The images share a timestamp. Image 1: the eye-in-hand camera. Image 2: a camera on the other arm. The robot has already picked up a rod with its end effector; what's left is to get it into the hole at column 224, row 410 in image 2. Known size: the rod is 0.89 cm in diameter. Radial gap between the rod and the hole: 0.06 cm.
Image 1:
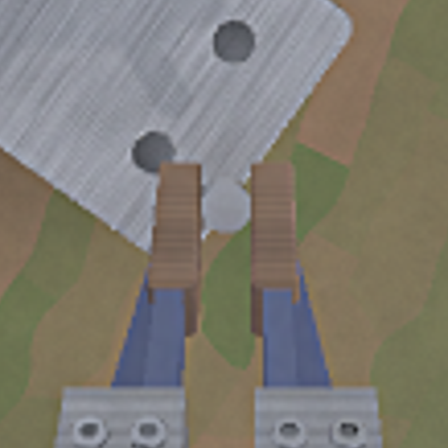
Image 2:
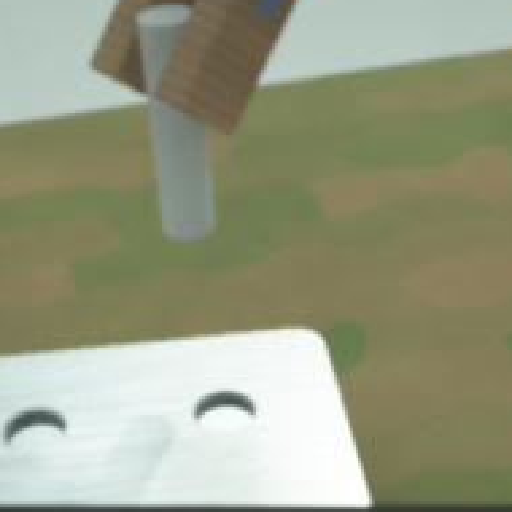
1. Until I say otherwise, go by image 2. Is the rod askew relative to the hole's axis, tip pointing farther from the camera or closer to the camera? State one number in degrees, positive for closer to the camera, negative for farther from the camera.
1

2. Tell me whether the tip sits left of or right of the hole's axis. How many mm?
Left, 4.0 mm

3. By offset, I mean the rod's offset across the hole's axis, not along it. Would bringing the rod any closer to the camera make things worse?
No

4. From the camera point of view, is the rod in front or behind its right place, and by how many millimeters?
Behind, 19.6 mm
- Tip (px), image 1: (225, 197)
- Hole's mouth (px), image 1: (152, 152)
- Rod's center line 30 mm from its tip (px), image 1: (226, 205)
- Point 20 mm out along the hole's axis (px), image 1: (143, 154)
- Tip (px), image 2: (188, 226)
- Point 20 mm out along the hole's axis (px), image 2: (219, 315)
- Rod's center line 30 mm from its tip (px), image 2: (171, 59)
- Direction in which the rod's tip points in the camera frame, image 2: [0.07, 0.80, 0.59]
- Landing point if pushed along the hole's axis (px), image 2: (197, 343)
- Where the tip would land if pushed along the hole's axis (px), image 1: (228, 190)
